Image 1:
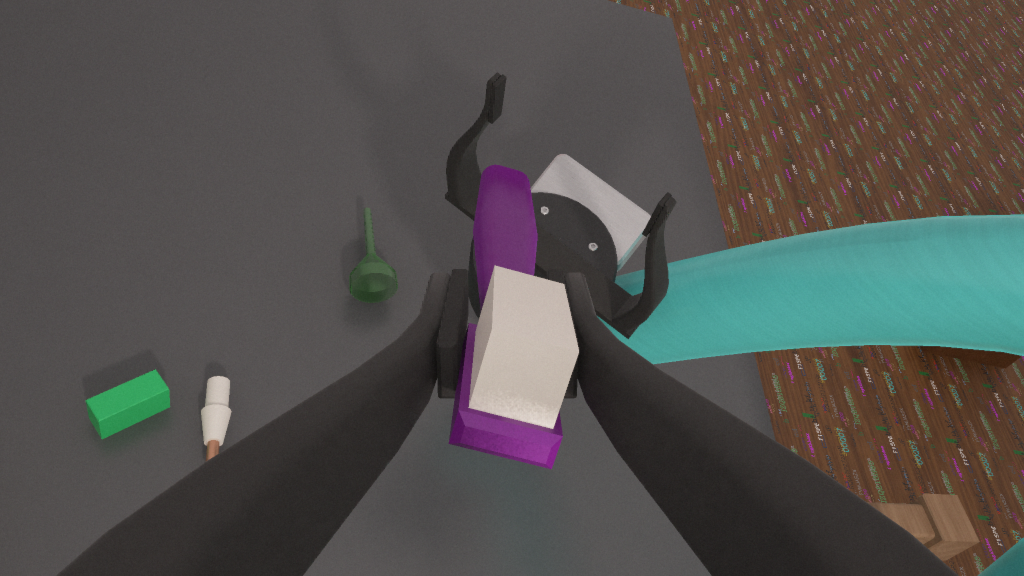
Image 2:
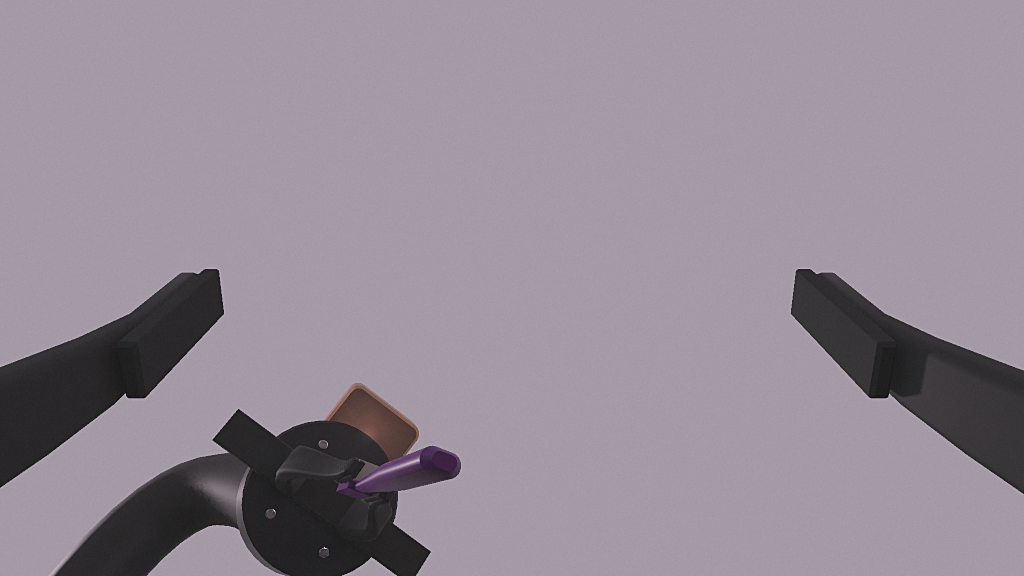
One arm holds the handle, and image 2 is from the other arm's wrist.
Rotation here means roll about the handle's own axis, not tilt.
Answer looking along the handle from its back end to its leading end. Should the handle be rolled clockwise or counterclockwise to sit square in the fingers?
Counterclockwise
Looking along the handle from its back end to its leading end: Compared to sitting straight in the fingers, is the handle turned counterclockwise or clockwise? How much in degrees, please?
16 deg clockwise
